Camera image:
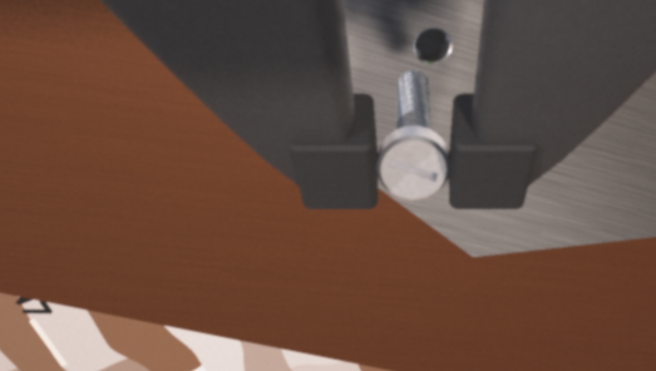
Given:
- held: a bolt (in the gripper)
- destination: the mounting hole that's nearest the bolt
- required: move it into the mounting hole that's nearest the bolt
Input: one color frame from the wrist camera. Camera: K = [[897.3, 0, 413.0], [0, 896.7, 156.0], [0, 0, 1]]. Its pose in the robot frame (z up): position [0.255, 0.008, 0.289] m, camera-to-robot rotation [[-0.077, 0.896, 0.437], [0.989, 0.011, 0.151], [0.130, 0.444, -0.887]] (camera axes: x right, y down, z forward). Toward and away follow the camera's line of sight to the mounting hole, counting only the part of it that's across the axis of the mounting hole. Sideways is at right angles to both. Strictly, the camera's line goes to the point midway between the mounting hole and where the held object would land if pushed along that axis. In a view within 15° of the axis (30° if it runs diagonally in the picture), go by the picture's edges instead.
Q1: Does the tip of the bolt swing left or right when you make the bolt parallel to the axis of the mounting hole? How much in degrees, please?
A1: left, 6.9 degrees

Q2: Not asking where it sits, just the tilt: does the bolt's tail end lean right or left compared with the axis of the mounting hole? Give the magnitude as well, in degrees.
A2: left, 6.9 degrees

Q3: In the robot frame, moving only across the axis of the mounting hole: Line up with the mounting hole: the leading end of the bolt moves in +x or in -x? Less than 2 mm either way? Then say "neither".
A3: -x

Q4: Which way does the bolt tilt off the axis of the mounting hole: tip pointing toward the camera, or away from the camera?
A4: away

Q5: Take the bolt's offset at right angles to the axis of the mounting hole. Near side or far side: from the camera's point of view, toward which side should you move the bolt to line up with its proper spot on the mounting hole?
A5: Near side

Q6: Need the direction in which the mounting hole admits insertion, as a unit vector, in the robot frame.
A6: [0.00, 0.00, -1.00]

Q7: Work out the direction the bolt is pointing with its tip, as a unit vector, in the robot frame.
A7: [0.00, 0.13, -0.99]

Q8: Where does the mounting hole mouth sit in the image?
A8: (432, 46)

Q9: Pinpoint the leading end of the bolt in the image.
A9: (413, 83)

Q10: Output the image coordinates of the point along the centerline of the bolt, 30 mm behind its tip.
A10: (413, 168)

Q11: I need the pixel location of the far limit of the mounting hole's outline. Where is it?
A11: (438, 61)

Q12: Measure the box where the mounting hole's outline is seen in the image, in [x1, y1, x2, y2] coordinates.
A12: [415, 29, 450, 62]

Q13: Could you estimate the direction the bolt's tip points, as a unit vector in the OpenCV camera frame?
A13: [0.00, -0.44, 0.90]

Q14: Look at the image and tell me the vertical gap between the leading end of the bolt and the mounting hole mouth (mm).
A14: 10 mm

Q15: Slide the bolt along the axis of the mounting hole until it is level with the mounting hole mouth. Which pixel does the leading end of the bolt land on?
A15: (405, 61)
